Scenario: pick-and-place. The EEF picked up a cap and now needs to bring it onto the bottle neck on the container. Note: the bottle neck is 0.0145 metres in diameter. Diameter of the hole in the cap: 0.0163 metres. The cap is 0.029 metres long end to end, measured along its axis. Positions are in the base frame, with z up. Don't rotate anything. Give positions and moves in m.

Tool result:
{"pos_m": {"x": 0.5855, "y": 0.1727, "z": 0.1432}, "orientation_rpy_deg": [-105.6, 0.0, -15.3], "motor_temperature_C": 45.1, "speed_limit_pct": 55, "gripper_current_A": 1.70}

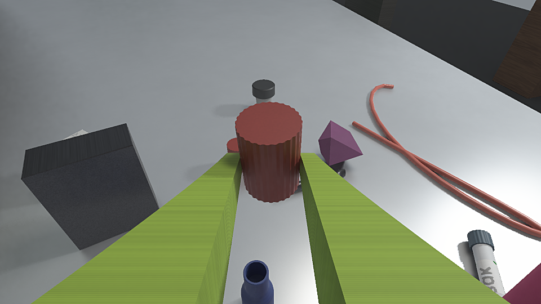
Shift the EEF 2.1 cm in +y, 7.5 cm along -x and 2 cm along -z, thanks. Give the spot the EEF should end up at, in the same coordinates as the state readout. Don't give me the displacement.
{"x": 0.5105, "y": 0.1937, "z": 0.1232}

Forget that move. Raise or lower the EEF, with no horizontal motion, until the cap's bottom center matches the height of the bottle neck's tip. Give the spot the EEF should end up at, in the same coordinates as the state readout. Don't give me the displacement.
{"x": 0.5855, "y": 0.1727, "z": 0.0675}
